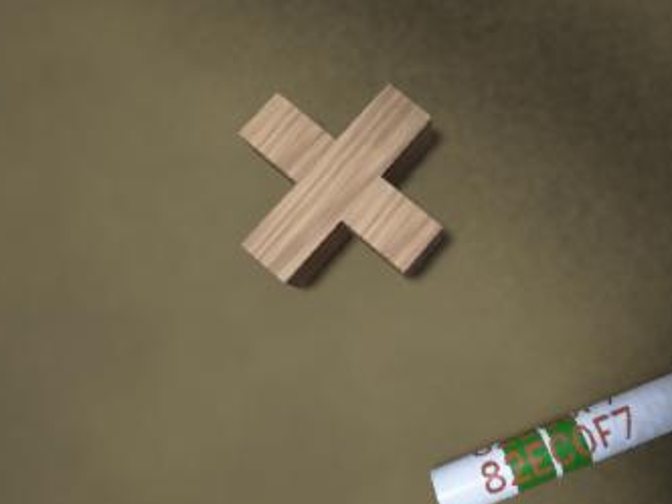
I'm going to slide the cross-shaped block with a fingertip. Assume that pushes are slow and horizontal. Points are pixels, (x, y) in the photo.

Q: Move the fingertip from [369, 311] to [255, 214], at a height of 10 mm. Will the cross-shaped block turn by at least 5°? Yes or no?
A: Yes
